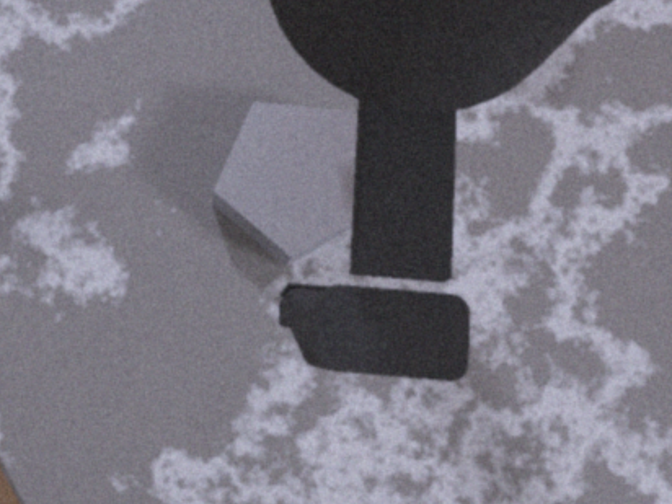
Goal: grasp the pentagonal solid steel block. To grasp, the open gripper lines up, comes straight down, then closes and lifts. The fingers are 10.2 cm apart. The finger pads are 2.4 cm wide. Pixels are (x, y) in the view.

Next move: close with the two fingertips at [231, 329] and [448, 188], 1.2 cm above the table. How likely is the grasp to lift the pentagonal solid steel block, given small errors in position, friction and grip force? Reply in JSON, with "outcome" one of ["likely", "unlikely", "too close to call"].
{"outcome": "too close to call"}
